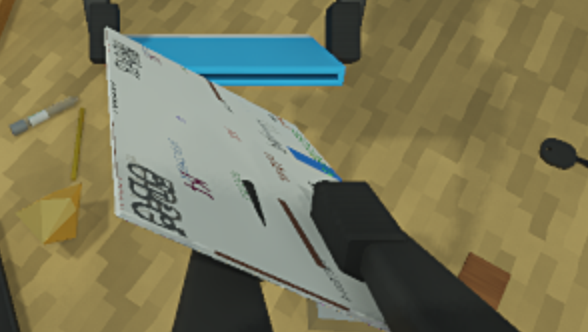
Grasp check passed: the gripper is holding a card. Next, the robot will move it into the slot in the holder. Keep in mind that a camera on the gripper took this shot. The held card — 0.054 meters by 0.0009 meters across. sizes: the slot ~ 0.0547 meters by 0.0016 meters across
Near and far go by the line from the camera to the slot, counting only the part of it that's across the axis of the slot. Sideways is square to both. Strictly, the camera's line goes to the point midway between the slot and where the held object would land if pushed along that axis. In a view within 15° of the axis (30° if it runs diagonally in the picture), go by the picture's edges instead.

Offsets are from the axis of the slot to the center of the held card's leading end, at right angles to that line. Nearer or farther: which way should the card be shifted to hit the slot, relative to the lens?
Farther

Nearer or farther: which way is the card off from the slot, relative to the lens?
Nearer

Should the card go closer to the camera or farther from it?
Farther

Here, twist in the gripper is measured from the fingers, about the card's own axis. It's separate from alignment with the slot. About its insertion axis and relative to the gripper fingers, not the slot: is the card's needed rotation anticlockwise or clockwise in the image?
anticlockwise

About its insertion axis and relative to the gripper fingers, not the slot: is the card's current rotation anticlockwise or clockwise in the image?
clockwise

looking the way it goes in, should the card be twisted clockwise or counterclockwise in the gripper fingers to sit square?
counterclockwise

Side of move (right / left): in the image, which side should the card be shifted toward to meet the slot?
Right

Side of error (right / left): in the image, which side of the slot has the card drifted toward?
Left

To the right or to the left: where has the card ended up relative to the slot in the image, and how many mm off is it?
To the left, 6.1 mm

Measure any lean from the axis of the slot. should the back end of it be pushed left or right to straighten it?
left

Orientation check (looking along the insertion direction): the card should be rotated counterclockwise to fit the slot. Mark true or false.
True

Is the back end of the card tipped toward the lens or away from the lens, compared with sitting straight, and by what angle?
Away from the lens, 2.4°
